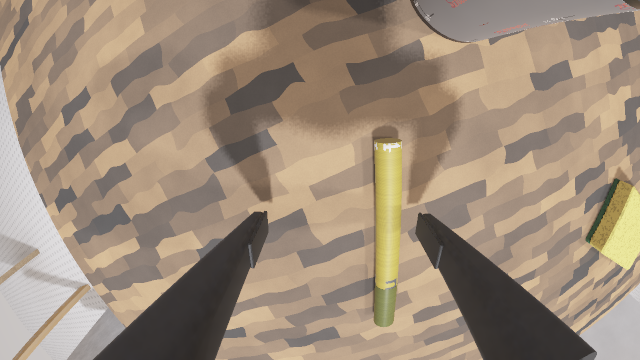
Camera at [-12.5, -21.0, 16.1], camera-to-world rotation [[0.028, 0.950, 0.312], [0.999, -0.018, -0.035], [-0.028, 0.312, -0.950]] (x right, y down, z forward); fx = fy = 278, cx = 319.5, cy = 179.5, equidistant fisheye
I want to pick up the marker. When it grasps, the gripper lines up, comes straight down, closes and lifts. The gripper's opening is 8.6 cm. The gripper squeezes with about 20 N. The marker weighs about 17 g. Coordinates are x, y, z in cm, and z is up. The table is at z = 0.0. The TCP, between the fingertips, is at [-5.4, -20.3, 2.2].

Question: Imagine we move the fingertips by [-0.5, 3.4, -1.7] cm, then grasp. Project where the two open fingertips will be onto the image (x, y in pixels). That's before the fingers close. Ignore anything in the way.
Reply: [326, 201] and [457, 201]

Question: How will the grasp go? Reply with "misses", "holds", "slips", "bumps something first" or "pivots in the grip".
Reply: holds

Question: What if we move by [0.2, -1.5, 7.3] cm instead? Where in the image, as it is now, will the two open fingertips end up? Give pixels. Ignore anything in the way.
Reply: [194, 310] and [429, 319]

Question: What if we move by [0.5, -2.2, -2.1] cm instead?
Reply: [242, 212] and [373, 215]

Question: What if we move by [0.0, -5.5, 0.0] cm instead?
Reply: [183, 219] and [321, 226]

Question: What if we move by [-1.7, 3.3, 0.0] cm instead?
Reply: [325, 193] and [470, 194]
